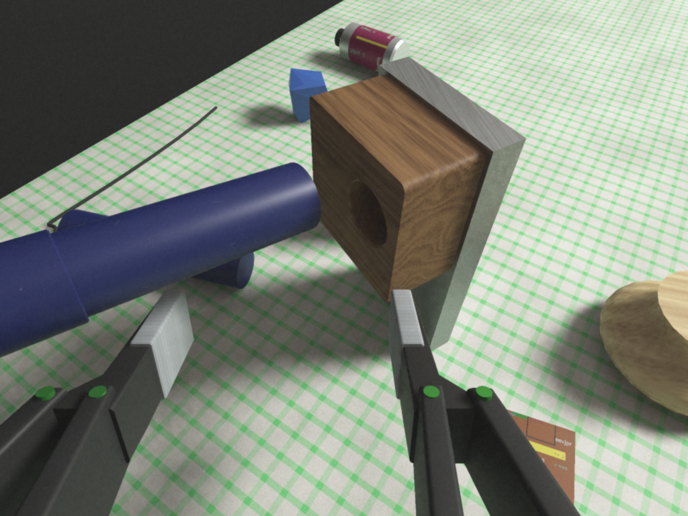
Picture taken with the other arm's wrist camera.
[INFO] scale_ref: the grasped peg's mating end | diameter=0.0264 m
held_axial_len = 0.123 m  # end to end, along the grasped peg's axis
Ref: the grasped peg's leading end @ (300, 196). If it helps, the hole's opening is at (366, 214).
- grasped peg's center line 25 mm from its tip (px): (242, 216)
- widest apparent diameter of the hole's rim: 69 px
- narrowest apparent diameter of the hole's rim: 29 px
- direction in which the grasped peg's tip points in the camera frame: [0.79, -0.36, 0.50]
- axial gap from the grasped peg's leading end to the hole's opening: 0.021 m
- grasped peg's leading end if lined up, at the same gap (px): (320, 233)
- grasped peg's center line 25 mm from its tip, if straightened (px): (239, 219)
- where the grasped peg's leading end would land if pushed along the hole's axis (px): (347, 178)

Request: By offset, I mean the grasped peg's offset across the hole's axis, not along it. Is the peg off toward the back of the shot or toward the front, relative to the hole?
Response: Toward the back

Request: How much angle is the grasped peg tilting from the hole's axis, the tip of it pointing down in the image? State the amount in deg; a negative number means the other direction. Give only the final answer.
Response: 1.2

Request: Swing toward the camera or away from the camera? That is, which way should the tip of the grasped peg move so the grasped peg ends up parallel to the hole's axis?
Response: toward

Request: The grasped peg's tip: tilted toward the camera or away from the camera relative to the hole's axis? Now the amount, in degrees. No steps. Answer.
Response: 9.9 degrees away
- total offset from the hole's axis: 0.016 m
